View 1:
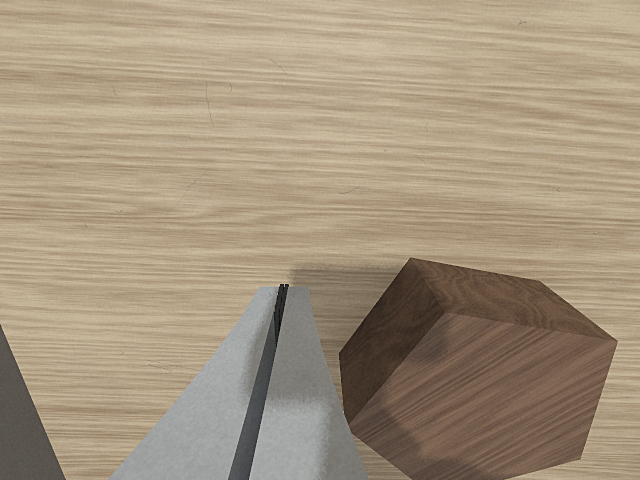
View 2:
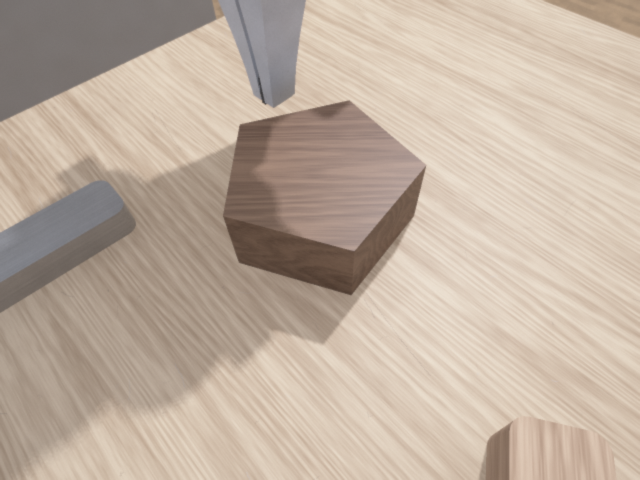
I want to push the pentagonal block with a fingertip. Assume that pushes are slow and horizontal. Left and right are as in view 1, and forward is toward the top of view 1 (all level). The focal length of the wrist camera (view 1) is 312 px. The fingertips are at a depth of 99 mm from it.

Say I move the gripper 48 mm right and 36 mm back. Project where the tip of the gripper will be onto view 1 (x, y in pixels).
(421, 387)

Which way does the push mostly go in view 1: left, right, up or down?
right

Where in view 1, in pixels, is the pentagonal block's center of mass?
(460, 374)

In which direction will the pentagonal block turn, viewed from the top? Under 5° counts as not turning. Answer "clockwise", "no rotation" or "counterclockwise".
counterclockwise
